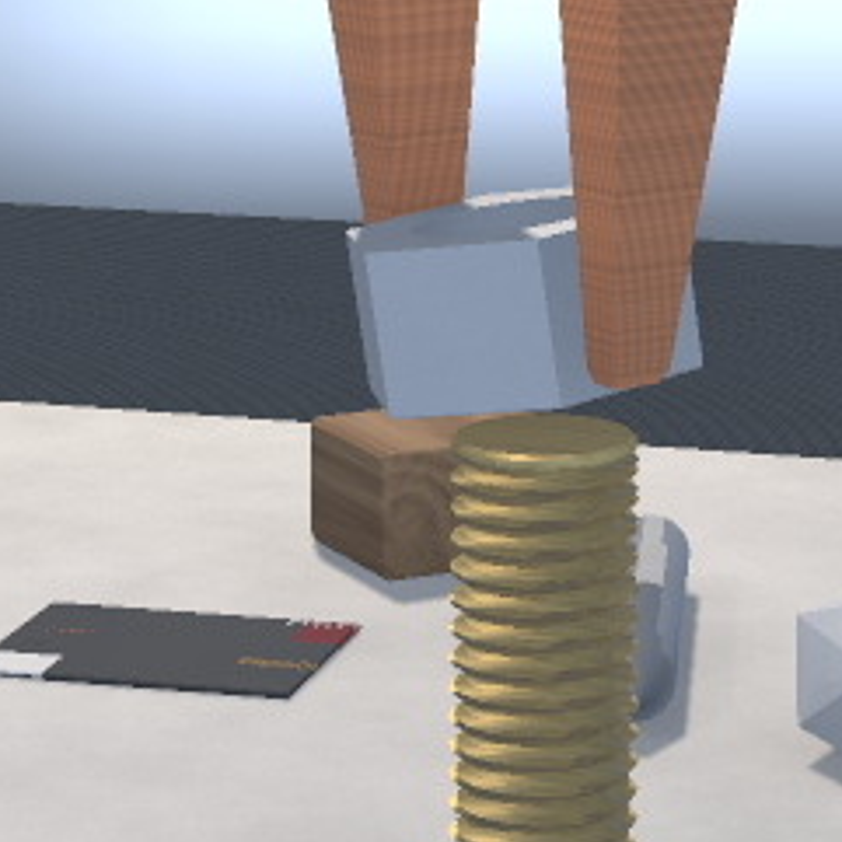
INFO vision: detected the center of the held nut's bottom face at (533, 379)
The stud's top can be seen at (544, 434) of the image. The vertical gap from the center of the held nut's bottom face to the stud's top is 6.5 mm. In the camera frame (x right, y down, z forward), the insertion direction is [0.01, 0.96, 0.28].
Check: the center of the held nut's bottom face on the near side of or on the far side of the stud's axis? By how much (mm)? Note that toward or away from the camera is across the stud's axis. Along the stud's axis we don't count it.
2.2 mm to the far side

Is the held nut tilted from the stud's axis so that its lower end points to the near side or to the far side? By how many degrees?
2° to the near side

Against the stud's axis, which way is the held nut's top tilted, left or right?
Left
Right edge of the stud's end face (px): (633, 434)
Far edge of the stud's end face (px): (544, 414)
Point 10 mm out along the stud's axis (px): (545, 354)
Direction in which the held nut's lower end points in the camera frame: [0.15, 0.96, 0.23]
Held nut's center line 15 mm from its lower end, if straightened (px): (533, 259)
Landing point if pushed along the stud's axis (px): (533, 430)
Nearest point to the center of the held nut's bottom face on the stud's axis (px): (544, 383)
